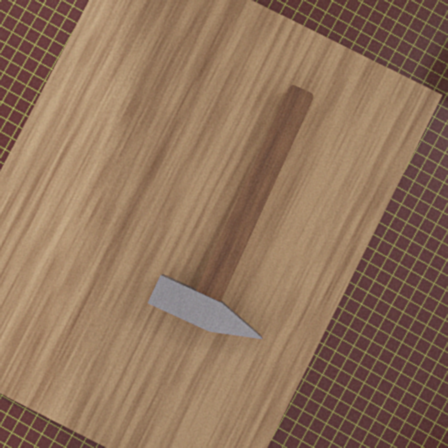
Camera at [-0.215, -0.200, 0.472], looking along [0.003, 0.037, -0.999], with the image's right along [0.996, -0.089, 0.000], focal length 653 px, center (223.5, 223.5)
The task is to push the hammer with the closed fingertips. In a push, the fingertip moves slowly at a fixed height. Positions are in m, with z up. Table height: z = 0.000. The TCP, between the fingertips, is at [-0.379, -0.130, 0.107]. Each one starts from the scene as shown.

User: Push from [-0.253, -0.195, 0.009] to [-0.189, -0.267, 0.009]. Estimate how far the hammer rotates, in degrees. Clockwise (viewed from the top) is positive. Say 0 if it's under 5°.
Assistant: 77

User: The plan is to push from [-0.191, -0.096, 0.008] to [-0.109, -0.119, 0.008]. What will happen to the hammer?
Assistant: It slides, and turns clockwise by about 20° (seen from above).

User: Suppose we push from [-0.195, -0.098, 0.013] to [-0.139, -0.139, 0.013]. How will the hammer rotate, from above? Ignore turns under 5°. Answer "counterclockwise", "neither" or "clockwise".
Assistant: clockwise

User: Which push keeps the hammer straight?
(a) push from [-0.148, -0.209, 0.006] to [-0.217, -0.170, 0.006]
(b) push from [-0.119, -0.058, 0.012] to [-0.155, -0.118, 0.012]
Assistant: (b)

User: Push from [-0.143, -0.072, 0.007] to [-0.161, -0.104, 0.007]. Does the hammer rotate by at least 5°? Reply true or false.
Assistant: false

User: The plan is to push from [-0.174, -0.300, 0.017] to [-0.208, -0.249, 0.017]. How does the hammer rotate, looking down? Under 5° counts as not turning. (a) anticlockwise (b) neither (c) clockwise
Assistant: a

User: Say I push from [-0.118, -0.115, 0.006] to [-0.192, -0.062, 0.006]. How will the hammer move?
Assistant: It slides, and turns counterclockwise by about 10° (seen from above).

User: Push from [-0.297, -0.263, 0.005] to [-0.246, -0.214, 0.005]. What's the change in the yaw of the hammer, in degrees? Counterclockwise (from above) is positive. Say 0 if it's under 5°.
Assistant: -42

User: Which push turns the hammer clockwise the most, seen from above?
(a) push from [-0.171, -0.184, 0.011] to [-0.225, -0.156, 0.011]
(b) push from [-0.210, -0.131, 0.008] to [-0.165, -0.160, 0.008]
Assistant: (b)

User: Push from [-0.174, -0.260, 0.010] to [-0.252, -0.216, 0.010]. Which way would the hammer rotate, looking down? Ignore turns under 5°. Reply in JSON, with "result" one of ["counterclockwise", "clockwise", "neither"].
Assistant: {"result": "counterclockwise"}

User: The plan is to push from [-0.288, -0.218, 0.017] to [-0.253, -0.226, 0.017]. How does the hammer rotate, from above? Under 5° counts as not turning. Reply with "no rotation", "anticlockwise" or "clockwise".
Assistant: no rotation
